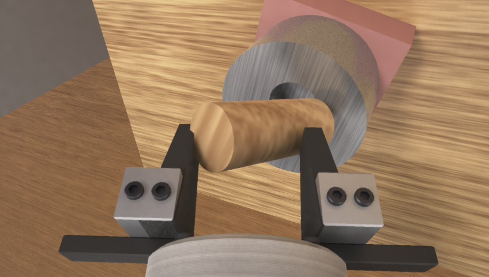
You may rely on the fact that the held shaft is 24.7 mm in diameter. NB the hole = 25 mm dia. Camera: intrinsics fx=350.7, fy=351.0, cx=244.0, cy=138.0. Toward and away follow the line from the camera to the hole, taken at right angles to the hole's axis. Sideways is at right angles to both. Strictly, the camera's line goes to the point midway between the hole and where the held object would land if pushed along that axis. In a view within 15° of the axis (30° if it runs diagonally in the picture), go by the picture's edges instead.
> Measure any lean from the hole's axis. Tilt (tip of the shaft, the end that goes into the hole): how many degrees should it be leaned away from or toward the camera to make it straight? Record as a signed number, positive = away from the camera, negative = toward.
-12°
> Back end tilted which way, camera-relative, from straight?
Toward the camera.
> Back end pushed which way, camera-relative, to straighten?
Away from the camera.
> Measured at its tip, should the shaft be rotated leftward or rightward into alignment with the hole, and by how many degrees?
Leftward, 29°
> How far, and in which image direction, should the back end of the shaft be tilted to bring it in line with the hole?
29° to the right
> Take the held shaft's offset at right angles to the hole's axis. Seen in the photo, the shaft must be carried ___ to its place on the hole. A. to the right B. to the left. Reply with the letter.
B
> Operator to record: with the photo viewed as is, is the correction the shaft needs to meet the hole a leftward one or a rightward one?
Leftward
